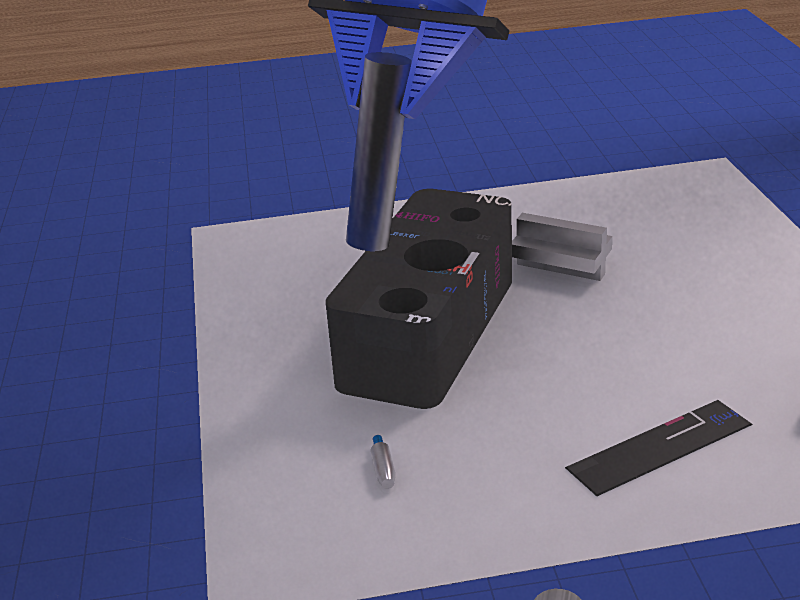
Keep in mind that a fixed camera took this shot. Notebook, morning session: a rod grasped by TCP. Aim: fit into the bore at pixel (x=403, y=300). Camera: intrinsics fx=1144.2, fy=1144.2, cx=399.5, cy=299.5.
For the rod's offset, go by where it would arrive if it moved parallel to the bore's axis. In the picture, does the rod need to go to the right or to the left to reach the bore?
It needs to go to the right.
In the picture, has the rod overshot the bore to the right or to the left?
It has overshot to the left.
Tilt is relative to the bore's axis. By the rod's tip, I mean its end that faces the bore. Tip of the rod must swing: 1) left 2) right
2
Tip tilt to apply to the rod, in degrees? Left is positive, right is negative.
-10°
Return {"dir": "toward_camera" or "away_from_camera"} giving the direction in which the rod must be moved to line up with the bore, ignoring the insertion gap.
{"dir": "toward_camera"}
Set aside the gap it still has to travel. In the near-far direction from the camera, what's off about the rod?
It's too far from the camera.
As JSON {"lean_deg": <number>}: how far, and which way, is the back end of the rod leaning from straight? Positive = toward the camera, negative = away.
{"lean_deg": -5}
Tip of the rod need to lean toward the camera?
No
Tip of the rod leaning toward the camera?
Yes
